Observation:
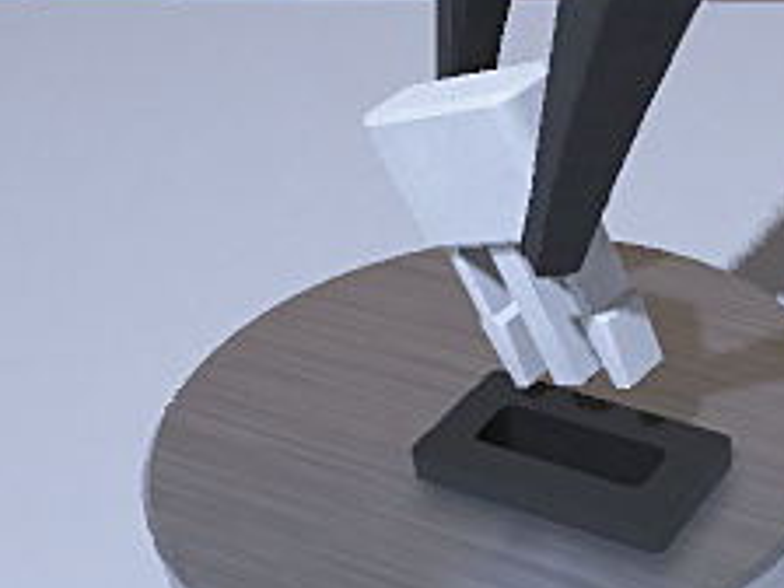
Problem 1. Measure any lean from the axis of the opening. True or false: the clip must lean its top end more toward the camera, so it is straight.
True

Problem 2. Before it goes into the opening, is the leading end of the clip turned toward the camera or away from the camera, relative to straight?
toward

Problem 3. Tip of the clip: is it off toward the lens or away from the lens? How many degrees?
Toward the lens, 13°

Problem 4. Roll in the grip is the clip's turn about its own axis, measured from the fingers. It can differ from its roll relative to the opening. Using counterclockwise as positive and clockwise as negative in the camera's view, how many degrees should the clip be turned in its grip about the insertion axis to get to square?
-36°

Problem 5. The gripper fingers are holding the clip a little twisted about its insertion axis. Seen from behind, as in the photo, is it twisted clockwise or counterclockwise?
Counterclockwise

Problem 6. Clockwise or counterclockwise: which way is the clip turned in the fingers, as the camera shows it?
counterclockwise

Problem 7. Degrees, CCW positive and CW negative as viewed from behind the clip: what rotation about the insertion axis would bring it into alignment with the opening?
9°

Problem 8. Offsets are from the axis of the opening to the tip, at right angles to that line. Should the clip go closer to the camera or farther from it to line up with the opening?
Closer

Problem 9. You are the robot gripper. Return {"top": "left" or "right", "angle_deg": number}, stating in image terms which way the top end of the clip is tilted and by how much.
{"top": "left", "angle_deg": 18}

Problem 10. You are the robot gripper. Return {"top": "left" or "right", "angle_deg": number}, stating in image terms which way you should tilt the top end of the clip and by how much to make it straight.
{"top": "right", "angle_deg": 18}

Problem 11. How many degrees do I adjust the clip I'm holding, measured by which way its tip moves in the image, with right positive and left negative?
-18°

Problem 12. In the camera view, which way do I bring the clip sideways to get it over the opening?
To the left

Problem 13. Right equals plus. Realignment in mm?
-3.4 mm

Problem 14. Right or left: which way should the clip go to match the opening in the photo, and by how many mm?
Left, 3.4 mm
